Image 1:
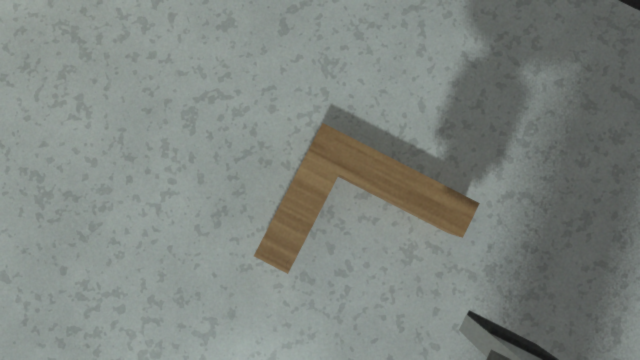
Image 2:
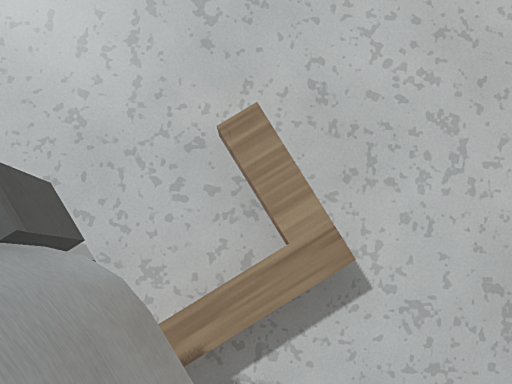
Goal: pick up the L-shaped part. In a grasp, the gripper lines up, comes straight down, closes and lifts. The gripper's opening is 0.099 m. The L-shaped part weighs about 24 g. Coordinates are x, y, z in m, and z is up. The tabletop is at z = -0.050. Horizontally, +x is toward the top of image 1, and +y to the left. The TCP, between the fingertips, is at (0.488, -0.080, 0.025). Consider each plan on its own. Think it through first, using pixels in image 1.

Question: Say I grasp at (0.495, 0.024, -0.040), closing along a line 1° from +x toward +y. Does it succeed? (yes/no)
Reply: Open fingertips: (254, 58) and (256, 271)
Their height above the table: 0.010 m
Way in: clear.
The fingers overlap it by 0.009 m from their tips.
They meet a corner or a slope.
That's too steep for friction to hold.
Answer: no

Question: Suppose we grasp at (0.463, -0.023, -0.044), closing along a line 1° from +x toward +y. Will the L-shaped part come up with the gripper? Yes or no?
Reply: Open fingertips: (352, 126) and (358, 337)
Their height above the table: 0.006 m
Way in: clear.
The fingers overlap it by 0.013 m from their tips.
Width at the pads: 0.019 m
Once gripped, the pads press on it head-on.
Weight: about 24 g
Center of mass: (353, 193), 0.013 m horizontally from the middle of where it's gripped
The pads can hold that.
Answer: Yes
